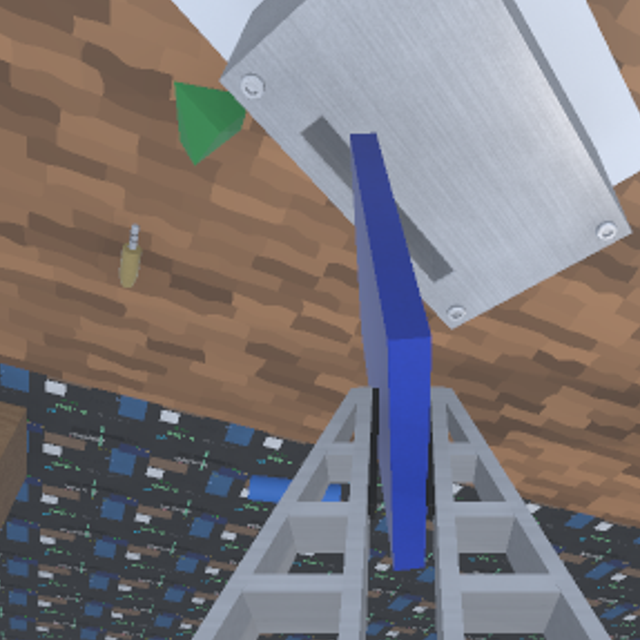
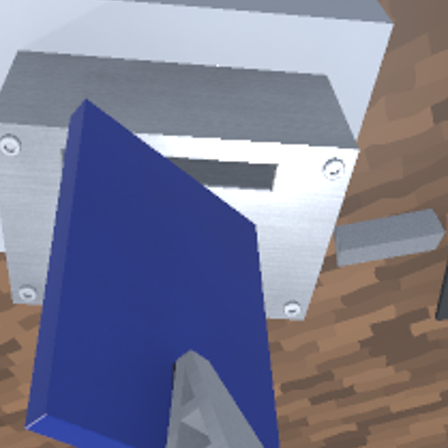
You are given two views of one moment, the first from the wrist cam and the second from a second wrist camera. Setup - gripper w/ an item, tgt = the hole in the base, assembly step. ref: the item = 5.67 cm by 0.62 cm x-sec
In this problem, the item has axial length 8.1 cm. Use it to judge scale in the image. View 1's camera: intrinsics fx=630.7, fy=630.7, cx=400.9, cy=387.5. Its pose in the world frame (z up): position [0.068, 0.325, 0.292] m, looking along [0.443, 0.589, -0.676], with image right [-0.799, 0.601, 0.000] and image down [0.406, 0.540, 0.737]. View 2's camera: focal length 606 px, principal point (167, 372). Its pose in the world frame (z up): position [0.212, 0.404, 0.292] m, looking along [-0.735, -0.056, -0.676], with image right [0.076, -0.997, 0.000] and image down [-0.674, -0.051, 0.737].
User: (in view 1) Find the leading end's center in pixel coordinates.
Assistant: (367, 243)
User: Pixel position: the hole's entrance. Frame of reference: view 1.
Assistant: (383, 209)
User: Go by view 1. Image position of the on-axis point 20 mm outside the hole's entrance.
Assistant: (382, 252)
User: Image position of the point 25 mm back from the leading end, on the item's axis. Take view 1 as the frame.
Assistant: (377, 294)
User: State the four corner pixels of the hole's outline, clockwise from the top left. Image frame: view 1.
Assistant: (300, 134), (322, 116), (453, 271), (433, 283)
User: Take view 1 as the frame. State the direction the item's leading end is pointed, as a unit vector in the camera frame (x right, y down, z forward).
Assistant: [-0.13, -0.65, 0.75]
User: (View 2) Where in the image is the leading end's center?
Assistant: (171, 175)
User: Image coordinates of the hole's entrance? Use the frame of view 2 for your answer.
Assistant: (169, 170)
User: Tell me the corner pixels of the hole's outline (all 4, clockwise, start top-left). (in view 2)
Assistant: (61, 150), (277, 165), (271, 189), (63, 175)
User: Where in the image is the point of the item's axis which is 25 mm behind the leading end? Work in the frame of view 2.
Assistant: (171, 247)
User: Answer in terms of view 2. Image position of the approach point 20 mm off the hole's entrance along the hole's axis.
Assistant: (169, 211)
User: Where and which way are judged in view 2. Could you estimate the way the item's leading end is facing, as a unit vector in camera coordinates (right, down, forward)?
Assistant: [0.00, -0.84, 0.54]
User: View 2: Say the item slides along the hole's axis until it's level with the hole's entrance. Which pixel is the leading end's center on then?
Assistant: (171, 152)
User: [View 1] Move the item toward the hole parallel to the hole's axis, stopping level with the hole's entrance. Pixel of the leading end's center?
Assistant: (369, 219)
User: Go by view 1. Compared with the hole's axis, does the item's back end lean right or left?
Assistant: Right
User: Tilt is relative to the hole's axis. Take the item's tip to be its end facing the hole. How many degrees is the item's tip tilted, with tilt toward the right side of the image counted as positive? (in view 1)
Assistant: -6.8°
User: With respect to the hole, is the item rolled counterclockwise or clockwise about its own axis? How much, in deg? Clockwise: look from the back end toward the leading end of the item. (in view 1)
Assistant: Clockwise, 37.0°
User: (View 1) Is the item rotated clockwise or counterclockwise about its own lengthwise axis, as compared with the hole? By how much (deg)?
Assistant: Clockwise, 37.0°
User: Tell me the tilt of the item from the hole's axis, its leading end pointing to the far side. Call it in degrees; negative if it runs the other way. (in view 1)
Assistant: +6.7
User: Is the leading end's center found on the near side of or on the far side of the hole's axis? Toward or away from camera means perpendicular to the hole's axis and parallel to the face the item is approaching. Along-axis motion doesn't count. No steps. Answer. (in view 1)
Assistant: Far side
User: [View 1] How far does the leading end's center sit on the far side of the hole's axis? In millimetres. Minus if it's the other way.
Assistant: +3.4
